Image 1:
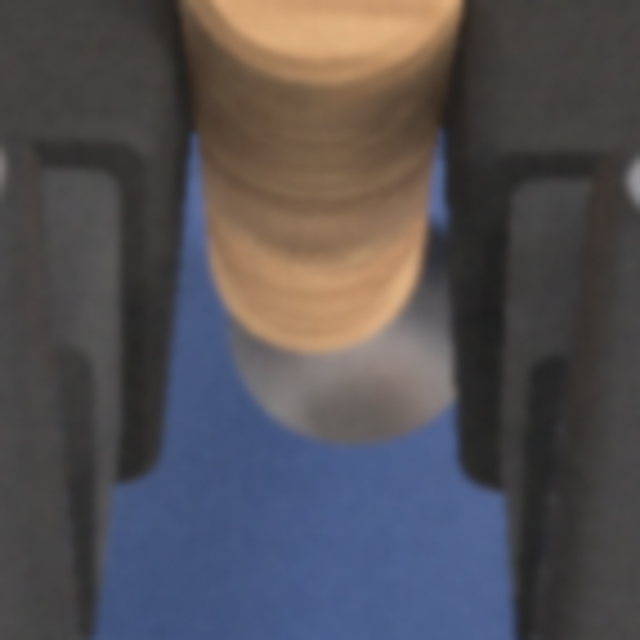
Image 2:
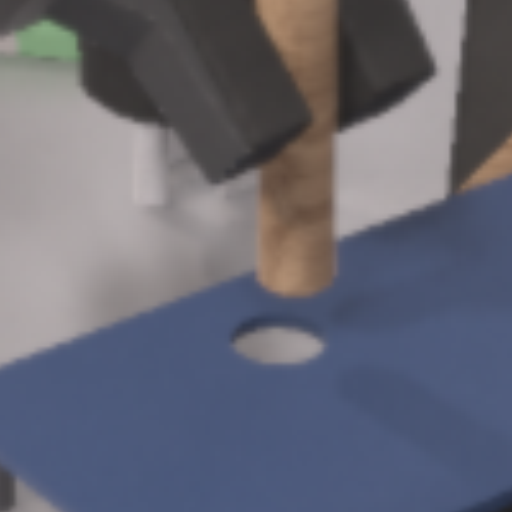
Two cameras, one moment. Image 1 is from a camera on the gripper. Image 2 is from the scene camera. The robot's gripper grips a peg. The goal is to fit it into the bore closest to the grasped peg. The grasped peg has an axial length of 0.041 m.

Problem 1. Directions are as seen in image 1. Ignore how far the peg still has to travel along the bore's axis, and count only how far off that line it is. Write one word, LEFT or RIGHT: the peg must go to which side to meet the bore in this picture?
RIGHT
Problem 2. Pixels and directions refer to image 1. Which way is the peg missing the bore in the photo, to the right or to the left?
It's missing it to the left.
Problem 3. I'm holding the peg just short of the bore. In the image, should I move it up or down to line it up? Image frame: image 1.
down
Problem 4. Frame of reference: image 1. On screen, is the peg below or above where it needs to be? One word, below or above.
above
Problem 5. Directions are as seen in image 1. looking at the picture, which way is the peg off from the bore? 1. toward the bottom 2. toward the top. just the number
2
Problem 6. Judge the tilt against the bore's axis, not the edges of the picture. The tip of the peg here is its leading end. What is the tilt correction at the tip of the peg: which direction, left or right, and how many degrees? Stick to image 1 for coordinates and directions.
Right, 2°
